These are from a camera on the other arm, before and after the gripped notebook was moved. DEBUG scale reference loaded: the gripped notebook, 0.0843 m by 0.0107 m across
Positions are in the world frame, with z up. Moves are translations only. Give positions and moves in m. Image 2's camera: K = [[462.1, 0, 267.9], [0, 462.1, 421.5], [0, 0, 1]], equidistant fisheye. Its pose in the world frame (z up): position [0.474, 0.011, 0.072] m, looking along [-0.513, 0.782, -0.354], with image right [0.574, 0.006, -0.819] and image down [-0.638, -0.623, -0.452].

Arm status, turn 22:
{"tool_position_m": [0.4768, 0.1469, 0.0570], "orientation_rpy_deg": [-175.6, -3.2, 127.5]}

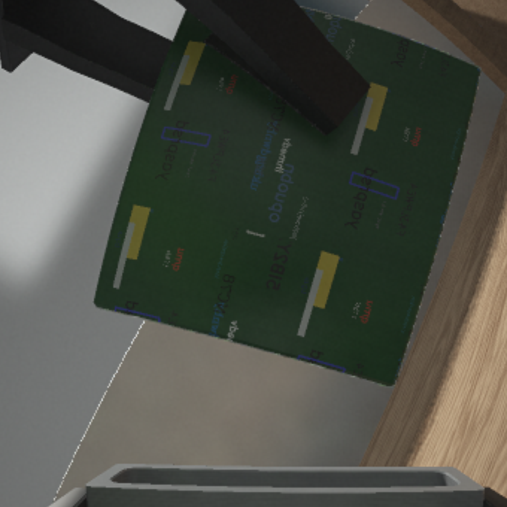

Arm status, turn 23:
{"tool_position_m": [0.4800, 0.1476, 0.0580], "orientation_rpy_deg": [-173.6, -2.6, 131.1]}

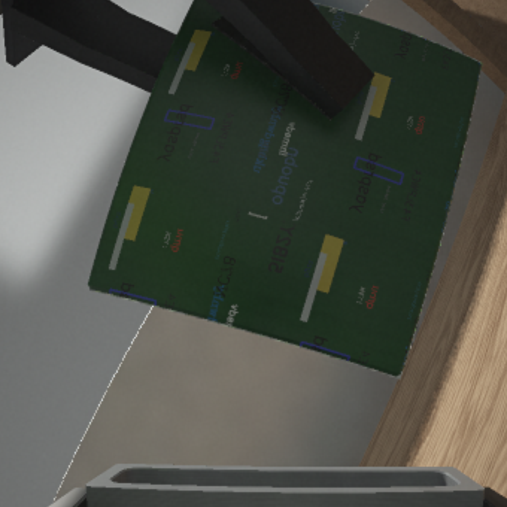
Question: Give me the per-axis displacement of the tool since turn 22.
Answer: [0.0032, 0.0007, 0.0010]
